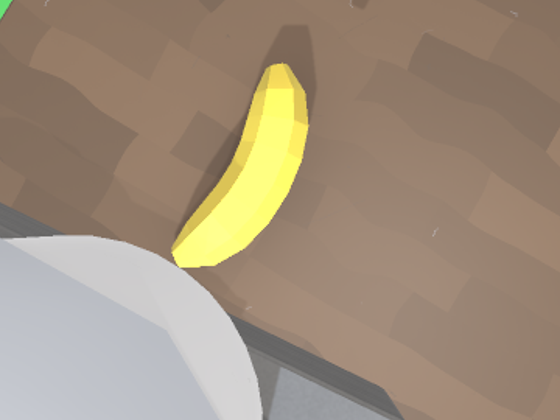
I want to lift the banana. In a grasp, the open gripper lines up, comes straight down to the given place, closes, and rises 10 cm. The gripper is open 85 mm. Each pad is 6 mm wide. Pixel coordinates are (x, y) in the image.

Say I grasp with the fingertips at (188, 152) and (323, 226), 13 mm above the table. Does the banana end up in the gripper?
Yes.
